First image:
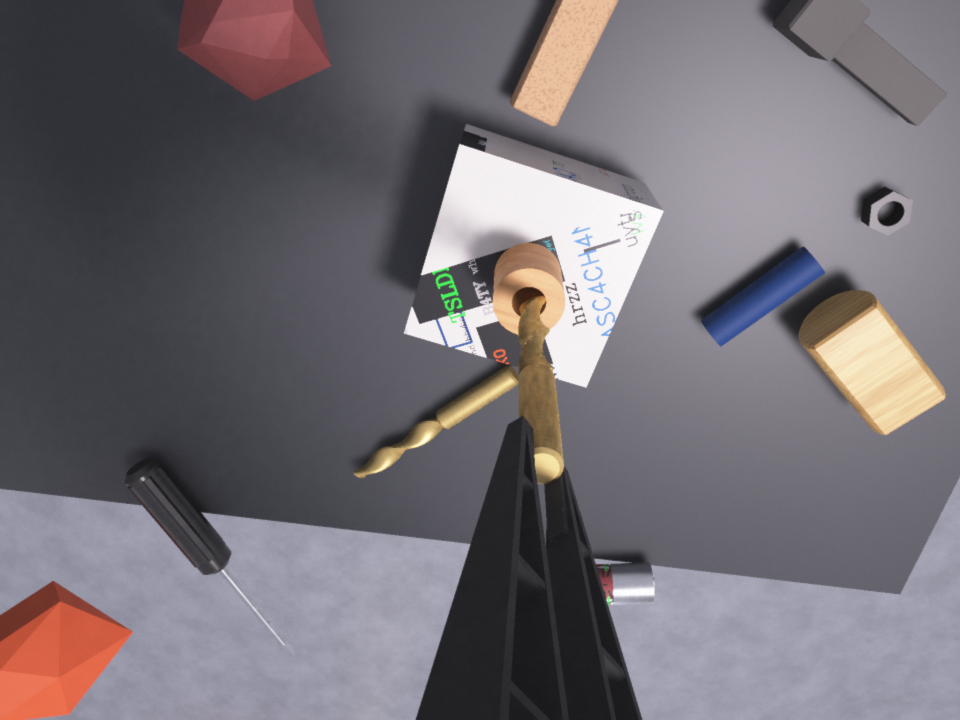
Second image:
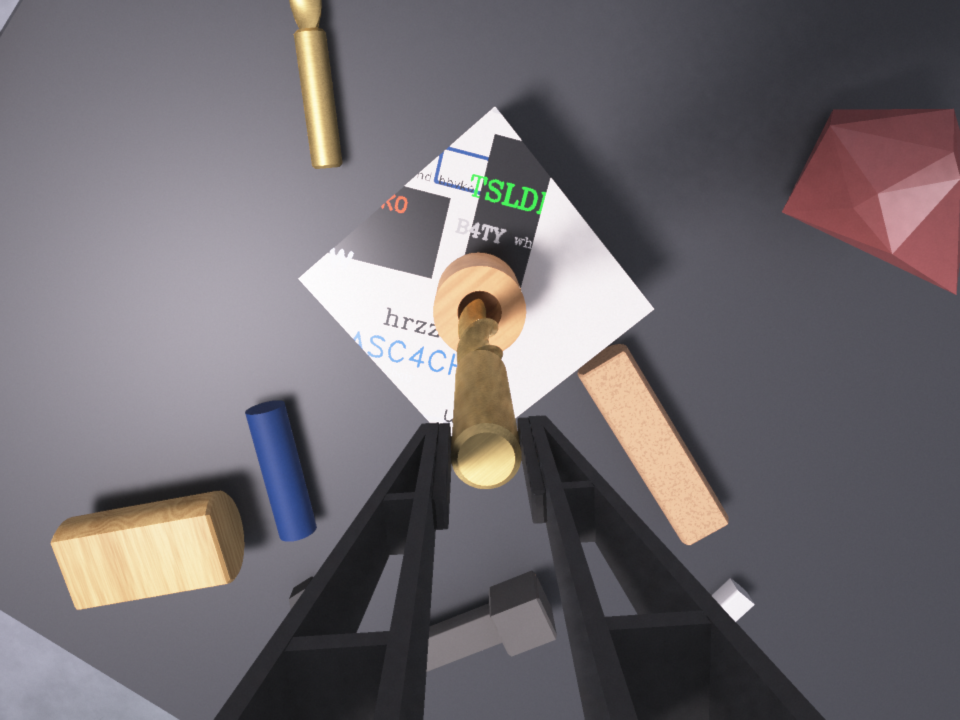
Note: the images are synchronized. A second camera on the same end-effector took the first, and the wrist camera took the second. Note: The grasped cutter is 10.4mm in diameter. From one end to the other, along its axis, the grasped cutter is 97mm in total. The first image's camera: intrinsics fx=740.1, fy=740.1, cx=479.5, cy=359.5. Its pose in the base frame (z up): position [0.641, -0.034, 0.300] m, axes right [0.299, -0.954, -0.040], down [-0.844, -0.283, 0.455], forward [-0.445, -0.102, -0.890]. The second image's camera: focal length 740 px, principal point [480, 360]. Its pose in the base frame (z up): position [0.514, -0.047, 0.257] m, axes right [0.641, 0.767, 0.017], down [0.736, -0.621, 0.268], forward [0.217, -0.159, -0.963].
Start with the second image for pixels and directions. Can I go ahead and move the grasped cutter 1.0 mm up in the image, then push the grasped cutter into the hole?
Yes. It's already straight, so go ahead.
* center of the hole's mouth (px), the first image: [529, 302]
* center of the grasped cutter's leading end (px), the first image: [532, 304]
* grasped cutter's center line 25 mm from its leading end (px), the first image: [534, 335]
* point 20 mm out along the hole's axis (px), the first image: [530, 326]
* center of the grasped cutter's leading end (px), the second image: [477, 317]
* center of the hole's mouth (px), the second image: [479, 312]
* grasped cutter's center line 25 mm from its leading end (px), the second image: [478, 339]
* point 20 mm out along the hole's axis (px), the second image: [480, 329]
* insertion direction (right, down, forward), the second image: [-0.02, -0.27, 0.96]
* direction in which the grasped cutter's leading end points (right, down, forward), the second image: [-0.02, -0.27, 0.96]
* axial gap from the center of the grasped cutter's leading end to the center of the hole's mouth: 1.5 mm
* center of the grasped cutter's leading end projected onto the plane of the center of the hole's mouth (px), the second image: [477, 316]
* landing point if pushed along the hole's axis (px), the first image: [532, 302]
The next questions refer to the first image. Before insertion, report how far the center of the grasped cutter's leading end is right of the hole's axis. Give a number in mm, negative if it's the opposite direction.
1.2
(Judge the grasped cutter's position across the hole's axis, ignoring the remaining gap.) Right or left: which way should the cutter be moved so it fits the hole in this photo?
left
